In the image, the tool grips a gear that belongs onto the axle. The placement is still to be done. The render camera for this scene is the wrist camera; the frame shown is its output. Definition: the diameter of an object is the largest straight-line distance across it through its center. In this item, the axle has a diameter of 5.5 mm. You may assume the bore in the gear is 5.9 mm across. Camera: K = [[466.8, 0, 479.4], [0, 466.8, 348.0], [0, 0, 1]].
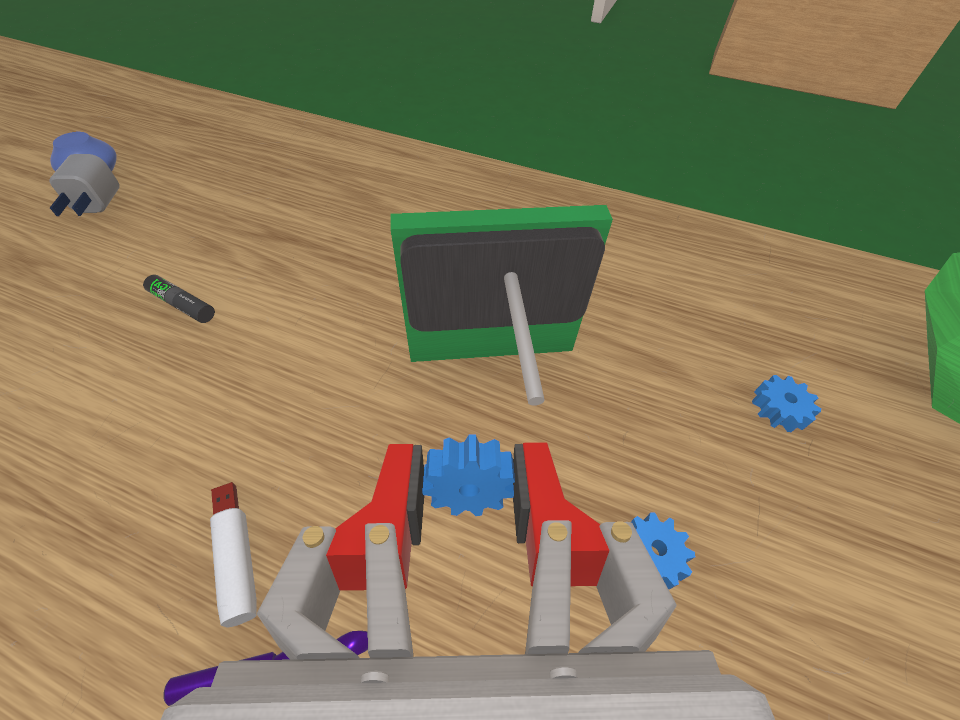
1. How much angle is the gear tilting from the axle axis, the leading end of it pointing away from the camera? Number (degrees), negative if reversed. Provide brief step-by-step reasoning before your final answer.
If it were straight, the gear would be seen about 67° from end-on
It's seen about 53° from end-on
Its back end leans 67 - 53 = 14° toward the camera, so its leading end points away from the camera
=> 14
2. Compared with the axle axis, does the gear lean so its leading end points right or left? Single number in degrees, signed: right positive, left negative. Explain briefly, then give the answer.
Leading end at [469, 464]
10 mm back along its center line: [469, 492]
If it were straight, that would be at [472, 496]
The difference has a component of 1.8 px left
At about 3.49 px/mm, that's 1.8 / 3.49 = 0.5 mm
Its back end leans asin(0.5 / 10) = 3° that way, so its leading end points right
=> 3
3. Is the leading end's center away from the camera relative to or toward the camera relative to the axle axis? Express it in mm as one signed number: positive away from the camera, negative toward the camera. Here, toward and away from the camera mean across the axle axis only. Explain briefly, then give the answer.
Leading end at [469, 464], axle at [536, 401]
Gap along the axis ≈ 19.8 mm
Pushed straight on, it lands at [463, 406]
Its miss has a component of 5.1 px toward the camera
Scale that way ≈ 1.53 px/mm
Offset = 5.1 / 1.53 = 3.3 mm
=> -3.3
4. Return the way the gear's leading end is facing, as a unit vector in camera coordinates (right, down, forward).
[-0.02, -0.62, 0.78]
